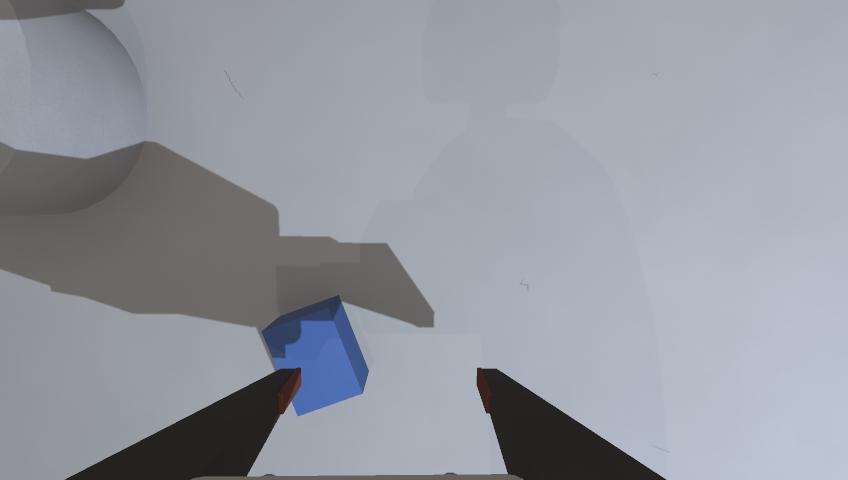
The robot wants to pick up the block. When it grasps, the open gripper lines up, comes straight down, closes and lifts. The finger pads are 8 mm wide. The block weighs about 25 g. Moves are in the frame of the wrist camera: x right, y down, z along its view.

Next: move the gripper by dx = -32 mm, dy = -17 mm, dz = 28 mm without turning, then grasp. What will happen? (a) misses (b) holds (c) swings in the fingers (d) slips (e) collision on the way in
b

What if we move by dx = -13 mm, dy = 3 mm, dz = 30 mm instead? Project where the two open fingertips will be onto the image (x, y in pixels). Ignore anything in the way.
[296, 358] and [440, 358]

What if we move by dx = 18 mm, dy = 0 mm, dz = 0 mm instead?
[345, 376] and [519, 375]
